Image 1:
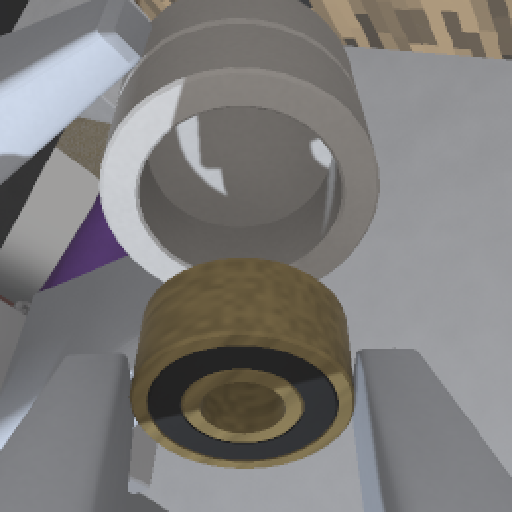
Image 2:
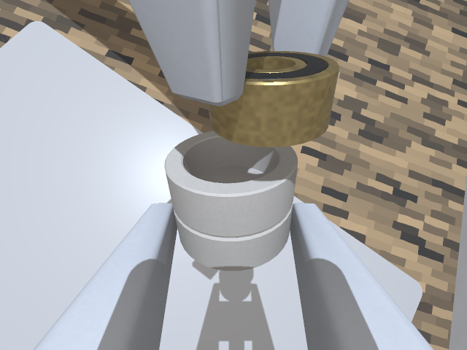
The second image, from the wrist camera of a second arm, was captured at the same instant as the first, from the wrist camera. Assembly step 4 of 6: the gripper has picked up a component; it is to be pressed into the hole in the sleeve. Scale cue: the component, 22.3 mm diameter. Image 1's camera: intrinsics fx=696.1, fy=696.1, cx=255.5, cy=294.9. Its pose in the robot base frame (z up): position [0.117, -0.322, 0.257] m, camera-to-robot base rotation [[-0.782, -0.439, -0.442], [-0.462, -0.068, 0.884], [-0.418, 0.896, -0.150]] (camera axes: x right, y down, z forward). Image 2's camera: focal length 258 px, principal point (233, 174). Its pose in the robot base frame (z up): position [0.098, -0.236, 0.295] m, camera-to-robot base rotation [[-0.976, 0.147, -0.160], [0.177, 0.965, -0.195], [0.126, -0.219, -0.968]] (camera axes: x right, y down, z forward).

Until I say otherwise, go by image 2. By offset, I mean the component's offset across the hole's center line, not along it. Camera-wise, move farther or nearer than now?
Farther

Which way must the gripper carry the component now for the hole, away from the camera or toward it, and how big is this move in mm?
Away from the camera, 5.7 mm.

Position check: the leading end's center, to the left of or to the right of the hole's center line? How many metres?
0.0079 m right

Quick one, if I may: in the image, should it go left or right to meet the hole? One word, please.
left

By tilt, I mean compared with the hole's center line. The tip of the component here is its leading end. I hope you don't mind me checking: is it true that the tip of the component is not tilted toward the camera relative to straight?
Yes

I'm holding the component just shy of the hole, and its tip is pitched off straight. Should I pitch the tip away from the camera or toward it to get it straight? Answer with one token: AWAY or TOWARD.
TOWARD
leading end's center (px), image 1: (244, 334)
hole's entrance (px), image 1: (240, 201)
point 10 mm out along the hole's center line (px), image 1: (241, 260)
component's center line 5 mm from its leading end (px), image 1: (243, 370)
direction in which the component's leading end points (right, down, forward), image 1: [0.01, -0.70, 0.72]
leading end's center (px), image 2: (268, 118)
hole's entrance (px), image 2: (230, 154)
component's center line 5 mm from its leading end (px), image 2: (269, 92)
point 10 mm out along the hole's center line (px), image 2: (228, 113)
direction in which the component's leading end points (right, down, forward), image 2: [0.04, 0.81, 0.58]
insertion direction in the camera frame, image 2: [0.03, 0.83, 0.55]
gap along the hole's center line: 0.0110 m
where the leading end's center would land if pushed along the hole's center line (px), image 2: (266, 167)
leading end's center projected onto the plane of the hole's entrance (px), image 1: (243, 268)
